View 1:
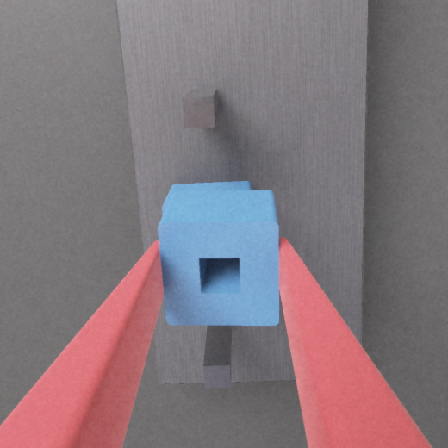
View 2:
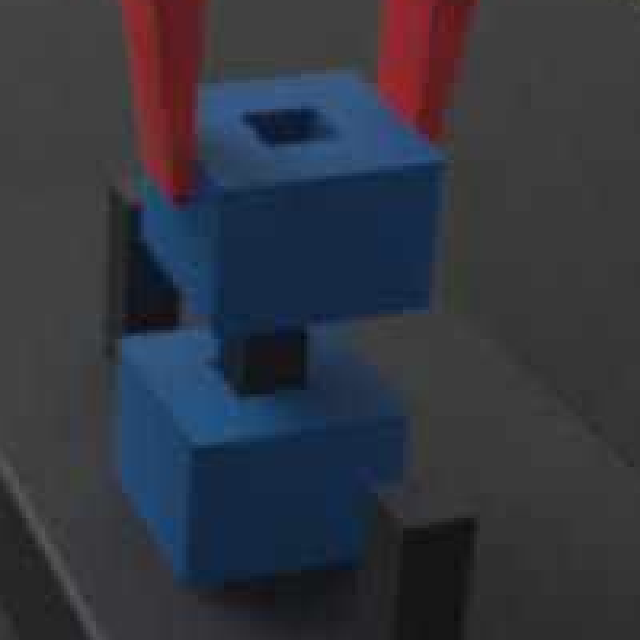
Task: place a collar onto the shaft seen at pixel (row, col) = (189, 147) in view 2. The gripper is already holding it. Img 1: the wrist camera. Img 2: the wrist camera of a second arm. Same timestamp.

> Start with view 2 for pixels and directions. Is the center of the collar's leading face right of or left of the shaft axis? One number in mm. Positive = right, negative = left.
17.1
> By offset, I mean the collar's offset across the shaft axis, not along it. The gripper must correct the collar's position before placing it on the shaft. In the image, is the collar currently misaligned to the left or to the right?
To the right
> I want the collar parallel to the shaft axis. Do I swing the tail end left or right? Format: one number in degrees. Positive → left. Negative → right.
-0.9
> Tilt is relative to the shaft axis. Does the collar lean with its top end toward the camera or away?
toward
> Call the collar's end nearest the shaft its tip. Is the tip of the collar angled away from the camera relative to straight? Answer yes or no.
yes
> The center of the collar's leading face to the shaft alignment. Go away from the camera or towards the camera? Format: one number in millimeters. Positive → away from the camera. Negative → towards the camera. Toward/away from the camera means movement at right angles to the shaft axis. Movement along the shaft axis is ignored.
28.8
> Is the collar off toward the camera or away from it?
toward
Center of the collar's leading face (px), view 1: (224, 236)
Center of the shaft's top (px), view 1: (198, 112)
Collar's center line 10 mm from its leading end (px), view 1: (222, 256)
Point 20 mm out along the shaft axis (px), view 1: (190, 126)
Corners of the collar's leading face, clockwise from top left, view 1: (172, 191), (273, 189), (274, 279), (179, 279)
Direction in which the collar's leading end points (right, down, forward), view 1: [0.06, -0.28, 0.96]
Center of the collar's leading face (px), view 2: (282, 271)
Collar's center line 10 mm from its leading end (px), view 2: (286, 194)
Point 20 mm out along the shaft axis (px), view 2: (153, 42)
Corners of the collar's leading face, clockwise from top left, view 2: (139, 236), (341, 208), (433, 308), (215, 343)
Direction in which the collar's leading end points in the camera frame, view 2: [-0.04, 0.88, 0.48]
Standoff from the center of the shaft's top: 2.6 mm
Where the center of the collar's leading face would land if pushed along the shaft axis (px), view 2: (281, 292)
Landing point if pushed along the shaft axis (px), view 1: (224, 232)
